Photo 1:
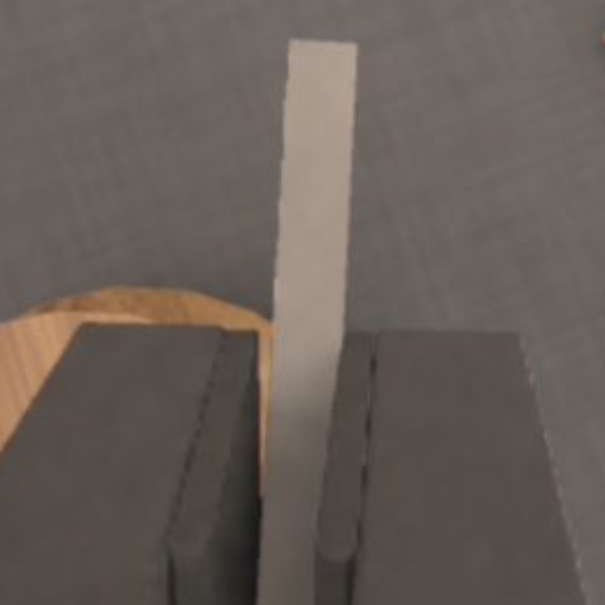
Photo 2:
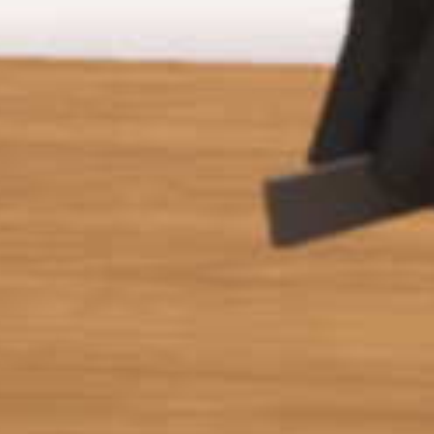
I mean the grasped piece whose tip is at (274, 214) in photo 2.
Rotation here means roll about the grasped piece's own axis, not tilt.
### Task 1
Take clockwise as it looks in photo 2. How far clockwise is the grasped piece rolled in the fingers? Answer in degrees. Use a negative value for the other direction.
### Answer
-6
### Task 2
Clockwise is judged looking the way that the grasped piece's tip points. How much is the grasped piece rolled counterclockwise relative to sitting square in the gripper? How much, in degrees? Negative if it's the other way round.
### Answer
-6
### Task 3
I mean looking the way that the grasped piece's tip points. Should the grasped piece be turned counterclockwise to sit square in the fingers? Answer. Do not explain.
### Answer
yes
